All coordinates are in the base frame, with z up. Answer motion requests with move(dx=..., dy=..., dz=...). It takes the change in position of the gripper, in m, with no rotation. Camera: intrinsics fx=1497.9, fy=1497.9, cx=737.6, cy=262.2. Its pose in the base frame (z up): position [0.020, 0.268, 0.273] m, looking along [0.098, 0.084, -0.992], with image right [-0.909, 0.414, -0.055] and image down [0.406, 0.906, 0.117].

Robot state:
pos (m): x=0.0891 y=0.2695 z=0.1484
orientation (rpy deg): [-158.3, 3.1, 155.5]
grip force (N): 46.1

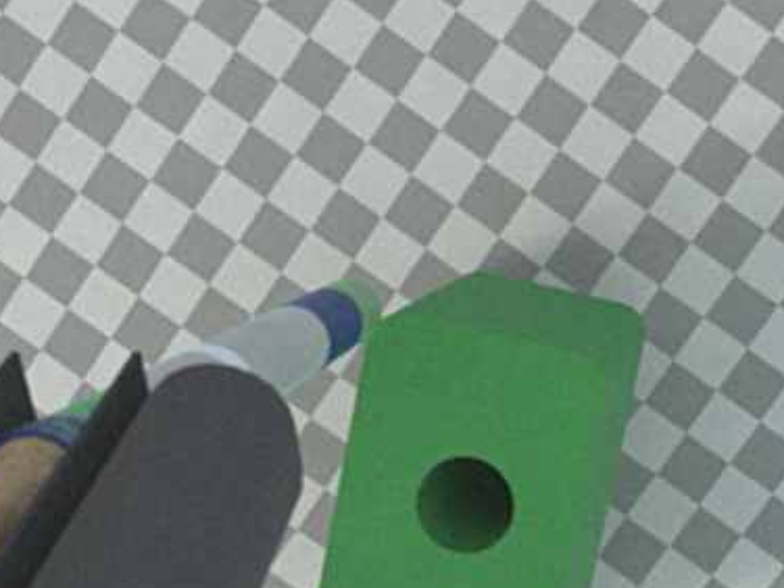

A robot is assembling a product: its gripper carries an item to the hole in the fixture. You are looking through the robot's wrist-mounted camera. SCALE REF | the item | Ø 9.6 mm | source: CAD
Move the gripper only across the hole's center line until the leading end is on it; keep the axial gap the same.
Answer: move(dx=0.0010, dy=0.0343, dz=0.0000)
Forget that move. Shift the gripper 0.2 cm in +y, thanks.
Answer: move(dx=0.0000, dy=0.0020, dz=0.0000)
